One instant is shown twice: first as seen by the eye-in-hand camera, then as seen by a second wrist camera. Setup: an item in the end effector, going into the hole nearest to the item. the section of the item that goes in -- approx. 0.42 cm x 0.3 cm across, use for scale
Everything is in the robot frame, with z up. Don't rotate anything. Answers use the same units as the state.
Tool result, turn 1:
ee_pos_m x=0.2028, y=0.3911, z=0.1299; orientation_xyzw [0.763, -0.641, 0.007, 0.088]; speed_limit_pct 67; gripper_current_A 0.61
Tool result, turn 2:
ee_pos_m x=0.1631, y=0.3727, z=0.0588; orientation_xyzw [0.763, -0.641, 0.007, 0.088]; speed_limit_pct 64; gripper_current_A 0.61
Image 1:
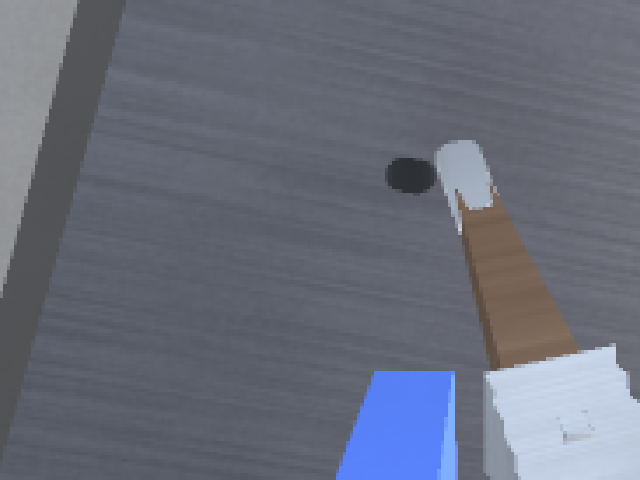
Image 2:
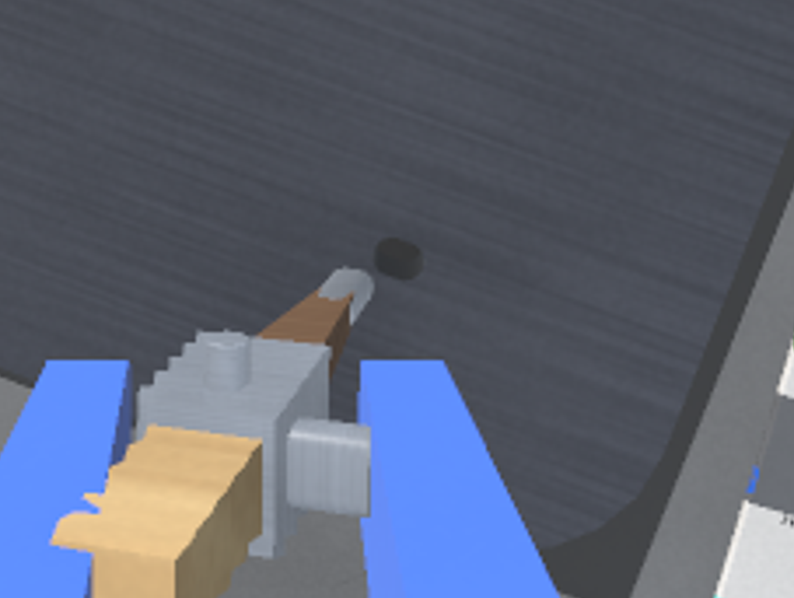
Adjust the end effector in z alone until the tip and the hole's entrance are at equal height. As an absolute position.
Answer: x=0.1631, y=0.3727, z=0.0582
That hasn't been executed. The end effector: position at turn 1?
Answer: x=0.2028, y=0.3911, z=0.1299
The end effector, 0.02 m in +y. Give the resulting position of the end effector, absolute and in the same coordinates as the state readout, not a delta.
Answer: x=0.1631, y=0.3927, z=0.0588
